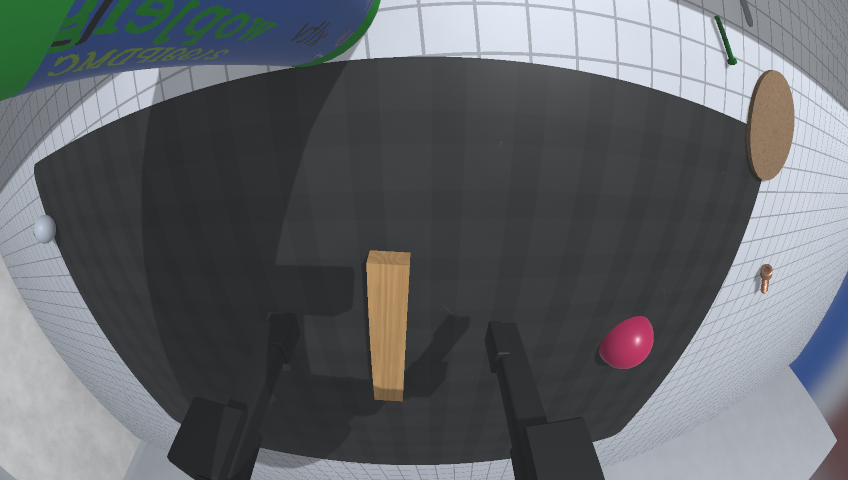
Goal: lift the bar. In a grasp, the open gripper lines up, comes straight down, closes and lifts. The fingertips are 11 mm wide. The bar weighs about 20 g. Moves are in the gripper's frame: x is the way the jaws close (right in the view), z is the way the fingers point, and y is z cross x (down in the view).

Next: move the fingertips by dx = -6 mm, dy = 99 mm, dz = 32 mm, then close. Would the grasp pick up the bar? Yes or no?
Yes

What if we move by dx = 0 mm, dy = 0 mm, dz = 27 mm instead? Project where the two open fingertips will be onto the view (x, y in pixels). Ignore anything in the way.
(312, 290) and (477, 295)

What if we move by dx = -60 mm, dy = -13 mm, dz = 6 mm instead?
(200, 284) and (357, 298)

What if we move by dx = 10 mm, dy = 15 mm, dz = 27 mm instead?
(333, 310) and (490, 314)

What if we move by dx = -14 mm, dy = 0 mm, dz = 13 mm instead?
(280, 304) and (453, 312)

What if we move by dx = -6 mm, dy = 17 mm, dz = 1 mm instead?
(295, 344) and (469, 352)

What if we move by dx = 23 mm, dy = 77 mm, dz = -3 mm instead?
(359, 413) and (499, 413)

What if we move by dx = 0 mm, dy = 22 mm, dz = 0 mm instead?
(307, 353) and (479, 360)
